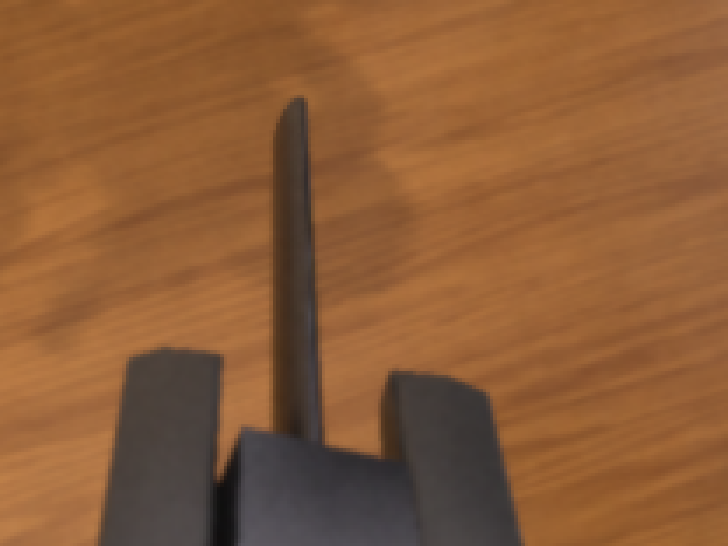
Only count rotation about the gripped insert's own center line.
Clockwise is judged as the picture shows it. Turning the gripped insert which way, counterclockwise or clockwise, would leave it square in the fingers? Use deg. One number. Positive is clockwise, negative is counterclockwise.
-10
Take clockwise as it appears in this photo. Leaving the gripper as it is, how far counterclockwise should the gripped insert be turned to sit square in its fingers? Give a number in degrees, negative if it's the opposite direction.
10
